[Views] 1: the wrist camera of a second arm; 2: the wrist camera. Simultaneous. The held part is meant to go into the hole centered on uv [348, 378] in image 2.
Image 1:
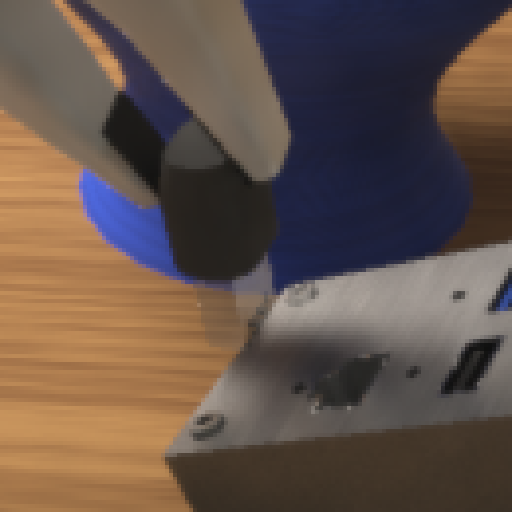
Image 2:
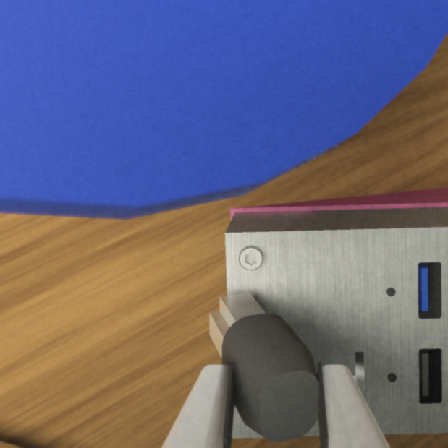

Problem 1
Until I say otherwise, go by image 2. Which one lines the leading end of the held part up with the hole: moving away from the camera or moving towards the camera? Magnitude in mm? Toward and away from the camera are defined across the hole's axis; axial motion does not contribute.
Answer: Away, 16.4 mm
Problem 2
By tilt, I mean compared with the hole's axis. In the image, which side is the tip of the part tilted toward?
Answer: Left
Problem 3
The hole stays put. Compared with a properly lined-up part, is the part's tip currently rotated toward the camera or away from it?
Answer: The tip is rotated 9° toward the camera.
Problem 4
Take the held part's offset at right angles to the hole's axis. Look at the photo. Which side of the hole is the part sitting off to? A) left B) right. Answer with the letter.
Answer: A
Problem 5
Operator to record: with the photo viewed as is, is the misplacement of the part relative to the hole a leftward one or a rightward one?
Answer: Leftward
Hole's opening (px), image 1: (351, 382)
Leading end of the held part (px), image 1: (242, 325)
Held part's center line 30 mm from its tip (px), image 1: (209, 160)
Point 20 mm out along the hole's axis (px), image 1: (298, 257)
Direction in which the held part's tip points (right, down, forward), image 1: [0.20, 0.62, 0.76]
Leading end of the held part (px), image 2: (234, 319)
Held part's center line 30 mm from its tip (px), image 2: (283, 396)
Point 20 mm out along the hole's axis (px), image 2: (361, 423)
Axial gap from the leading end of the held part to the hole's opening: 3.7 mm
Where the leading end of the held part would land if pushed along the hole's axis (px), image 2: (235, 313)
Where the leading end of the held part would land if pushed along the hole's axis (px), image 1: (251, 345)
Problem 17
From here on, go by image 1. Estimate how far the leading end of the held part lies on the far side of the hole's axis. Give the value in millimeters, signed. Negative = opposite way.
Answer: 26.6
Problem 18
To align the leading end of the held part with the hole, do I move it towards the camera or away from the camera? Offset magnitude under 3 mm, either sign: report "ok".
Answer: Towards
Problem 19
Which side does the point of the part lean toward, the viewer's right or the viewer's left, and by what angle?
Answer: The viewer's left, 11°
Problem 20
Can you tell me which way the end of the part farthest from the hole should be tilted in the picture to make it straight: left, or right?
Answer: Left
